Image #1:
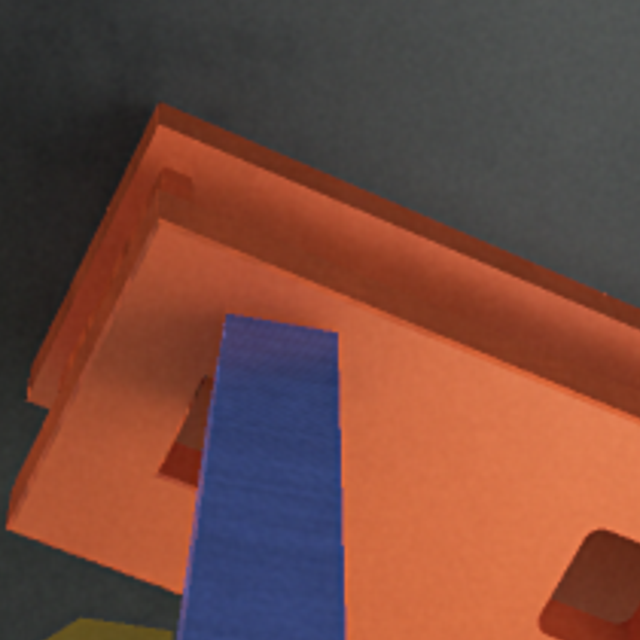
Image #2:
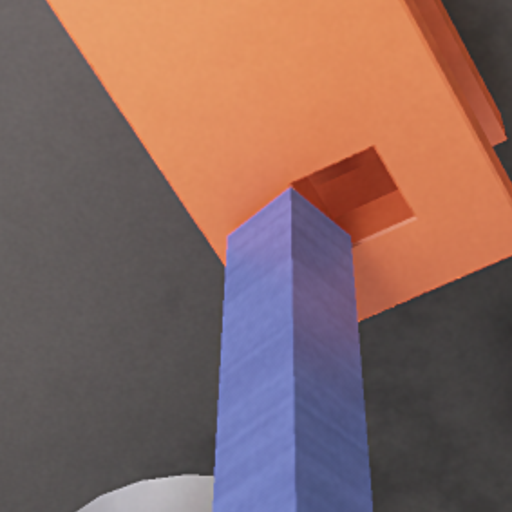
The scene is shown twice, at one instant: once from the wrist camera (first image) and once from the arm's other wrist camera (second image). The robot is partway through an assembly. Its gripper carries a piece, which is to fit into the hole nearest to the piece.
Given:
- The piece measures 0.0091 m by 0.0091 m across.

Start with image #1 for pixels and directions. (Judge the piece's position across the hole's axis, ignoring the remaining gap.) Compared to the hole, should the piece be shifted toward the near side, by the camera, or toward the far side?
Toward the far side, 6.7 mm.

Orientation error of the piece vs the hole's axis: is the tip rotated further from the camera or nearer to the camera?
Further

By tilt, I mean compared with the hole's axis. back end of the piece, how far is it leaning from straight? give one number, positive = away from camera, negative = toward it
-4°

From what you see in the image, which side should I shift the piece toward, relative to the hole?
The left

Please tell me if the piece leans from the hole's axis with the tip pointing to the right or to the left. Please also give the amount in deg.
Right, 4 degrees

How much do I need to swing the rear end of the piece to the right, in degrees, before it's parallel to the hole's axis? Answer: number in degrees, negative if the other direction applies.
4

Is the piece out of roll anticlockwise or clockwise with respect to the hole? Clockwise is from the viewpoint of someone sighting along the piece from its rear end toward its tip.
Anticlockwise
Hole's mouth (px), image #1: (234, 447)
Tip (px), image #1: (272, 374)
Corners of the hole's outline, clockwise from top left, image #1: (206, 378), (311, 421), (262, 514), (157, 474)
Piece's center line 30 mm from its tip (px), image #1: (260, 564)
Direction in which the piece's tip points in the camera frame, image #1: [0.02, -0.24, 0.97]
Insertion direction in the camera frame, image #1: [-0.07, -0.29, 0.95]
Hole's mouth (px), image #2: (353, 201)
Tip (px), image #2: (289, 236)
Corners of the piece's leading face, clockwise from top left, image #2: (227, 236), (290, 186), (350, 236), (288, 283)
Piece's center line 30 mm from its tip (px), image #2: (292, 467)
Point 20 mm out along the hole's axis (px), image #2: (358, 323)
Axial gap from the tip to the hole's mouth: 0.07 cm
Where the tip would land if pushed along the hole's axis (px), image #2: (289, 232)
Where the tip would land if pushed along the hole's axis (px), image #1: (272, 370)
